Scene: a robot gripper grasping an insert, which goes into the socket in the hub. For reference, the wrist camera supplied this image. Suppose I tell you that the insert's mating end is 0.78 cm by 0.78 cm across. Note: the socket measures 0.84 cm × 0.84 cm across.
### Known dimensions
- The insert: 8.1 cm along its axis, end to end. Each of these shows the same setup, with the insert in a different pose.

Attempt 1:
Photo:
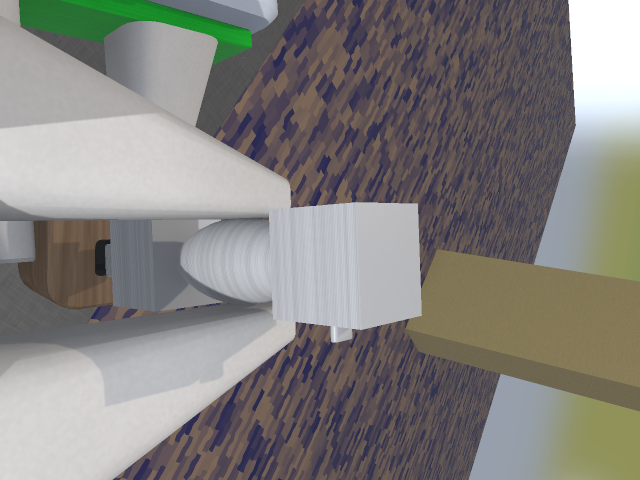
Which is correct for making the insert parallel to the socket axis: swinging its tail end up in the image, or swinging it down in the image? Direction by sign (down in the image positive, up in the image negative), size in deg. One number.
9
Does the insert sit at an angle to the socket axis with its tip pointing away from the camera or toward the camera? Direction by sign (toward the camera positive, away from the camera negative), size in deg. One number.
-4
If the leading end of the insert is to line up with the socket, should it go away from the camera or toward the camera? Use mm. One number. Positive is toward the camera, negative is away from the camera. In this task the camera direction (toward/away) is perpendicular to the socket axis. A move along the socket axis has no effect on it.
0.0
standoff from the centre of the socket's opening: 3.9 mm

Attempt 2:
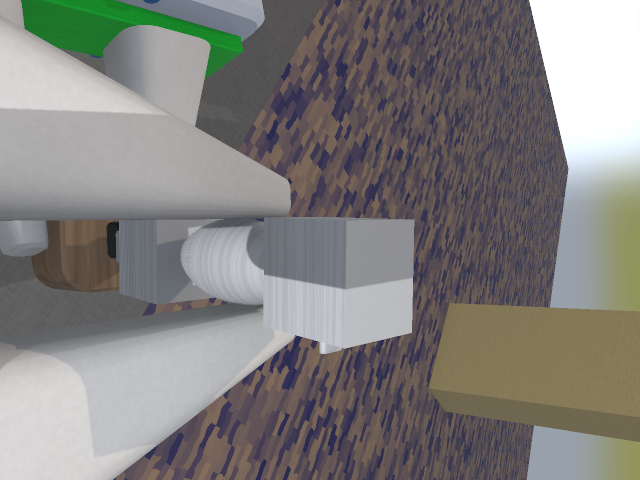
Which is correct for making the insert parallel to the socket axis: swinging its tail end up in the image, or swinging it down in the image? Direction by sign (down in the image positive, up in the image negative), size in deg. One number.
-4
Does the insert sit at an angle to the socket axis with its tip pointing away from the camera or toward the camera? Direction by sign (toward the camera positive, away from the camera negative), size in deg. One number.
-3
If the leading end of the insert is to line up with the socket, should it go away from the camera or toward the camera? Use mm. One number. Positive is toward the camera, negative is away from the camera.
0.3
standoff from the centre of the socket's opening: 2.5 mm

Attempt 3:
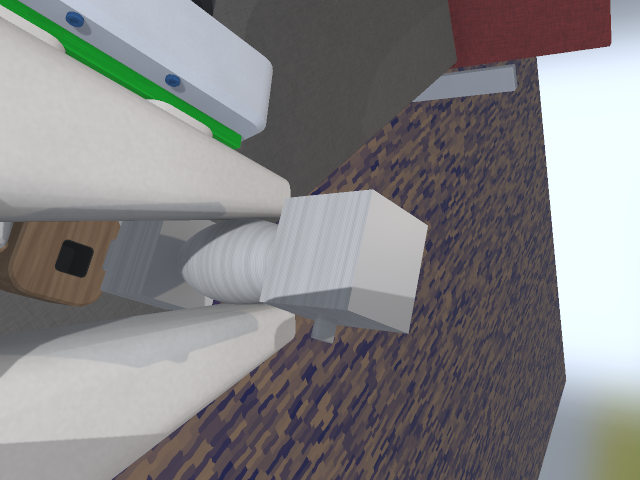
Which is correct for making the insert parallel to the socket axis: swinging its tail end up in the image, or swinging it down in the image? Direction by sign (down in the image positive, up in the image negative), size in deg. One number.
0
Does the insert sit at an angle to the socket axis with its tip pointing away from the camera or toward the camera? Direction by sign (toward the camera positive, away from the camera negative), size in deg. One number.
0
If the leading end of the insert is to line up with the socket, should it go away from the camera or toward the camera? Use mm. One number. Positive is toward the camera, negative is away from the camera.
0.1
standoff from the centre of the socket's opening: 26.2 mm

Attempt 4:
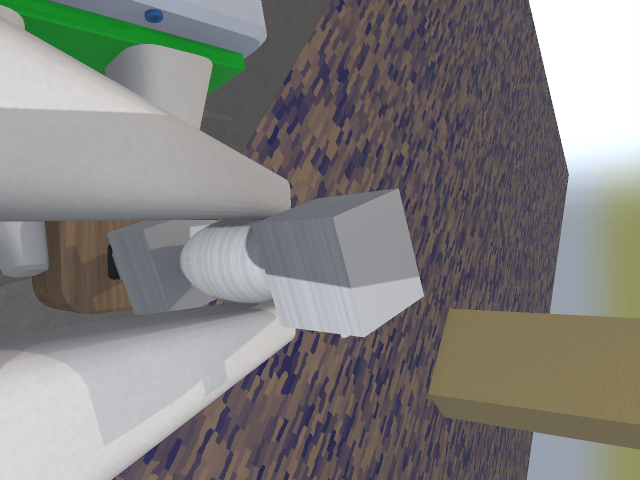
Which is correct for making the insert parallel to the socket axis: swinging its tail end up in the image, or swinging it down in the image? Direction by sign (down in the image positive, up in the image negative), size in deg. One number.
1
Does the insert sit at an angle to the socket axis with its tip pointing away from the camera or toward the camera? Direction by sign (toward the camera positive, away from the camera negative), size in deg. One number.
-3
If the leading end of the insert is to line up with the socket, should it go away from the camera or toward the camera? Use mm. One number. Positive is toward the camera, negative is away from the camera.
0.2
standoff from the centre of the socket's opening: 2.2 mm

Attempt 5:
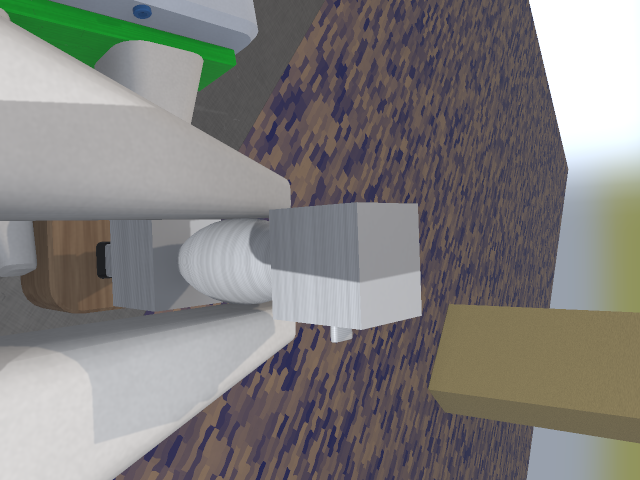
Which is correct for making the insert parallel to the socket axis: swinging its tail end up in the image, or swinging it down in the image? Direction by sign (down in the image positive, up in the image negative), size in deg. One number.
0
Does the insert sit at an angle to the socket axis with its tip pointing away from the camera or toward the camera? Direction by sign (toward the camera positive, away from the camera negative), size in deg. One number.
0
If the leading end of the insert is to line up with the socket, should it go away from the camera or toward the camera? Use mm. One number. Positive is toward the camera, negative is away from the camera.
0.0
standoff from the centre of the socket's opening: 3.1 mm

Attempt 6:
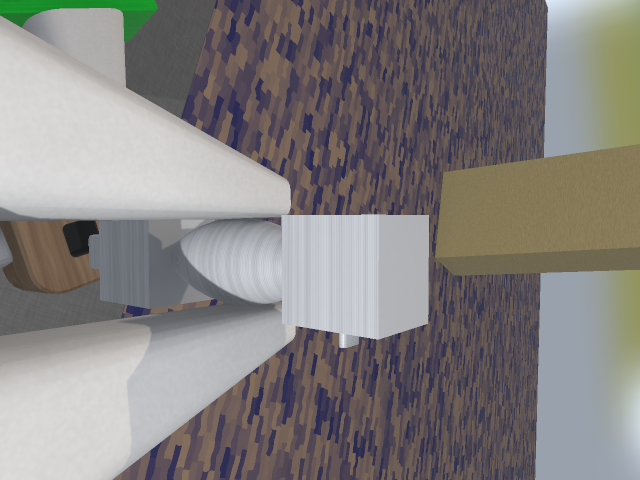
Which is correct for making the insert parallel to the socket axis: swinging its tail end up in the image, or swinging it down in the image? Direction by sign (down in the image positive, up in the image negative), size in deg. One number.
-3
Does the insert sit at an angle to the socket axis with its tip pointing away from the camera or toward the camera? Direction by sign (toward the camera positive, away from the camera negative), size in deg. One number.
5
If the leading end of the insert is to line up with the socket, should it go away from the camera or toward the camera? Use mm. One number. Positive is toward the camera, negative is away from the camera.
-2.9
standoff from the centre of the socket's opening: 17.8 mm

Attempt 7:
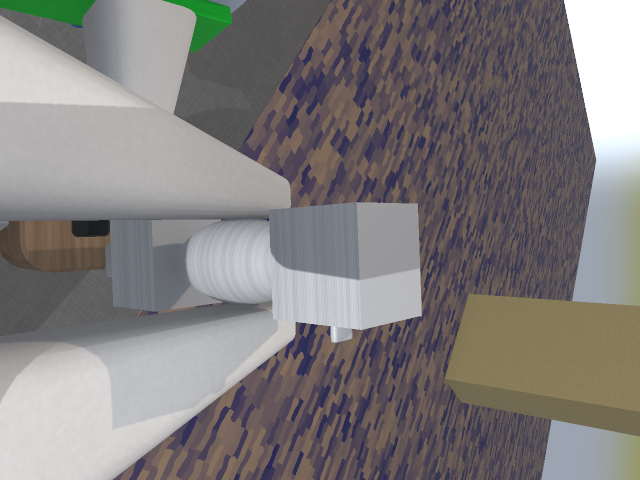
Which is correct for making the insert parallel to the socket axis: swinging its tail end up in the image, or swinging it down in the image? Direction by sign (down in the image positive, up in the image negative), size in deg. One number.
2
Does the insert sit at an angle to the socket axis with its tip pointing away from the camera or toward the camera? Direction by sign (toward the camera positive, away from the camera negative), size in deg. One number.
2
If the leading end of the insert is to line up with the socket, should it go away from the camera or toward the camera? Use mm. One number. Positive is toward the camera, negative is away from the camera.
6.9
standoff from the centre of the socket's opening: 1.2 mm

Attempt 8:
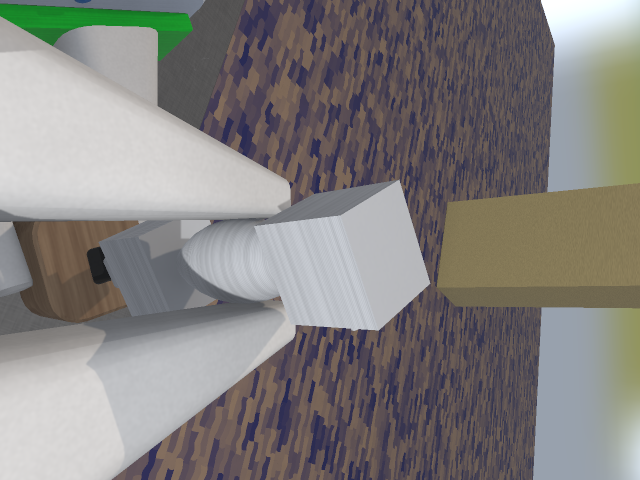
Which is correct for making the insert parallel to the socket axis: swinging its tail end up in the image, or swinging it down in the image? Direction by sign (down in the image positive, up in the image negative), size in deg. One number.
2
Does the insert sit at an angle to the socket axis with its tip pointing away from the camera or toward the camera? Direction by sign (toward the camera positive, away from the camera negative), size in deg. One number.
-1
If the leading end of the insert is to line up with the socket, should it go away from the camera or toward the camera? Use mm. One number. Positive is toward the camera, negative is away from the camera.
1.3
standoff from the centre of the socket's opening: 5.4 mm
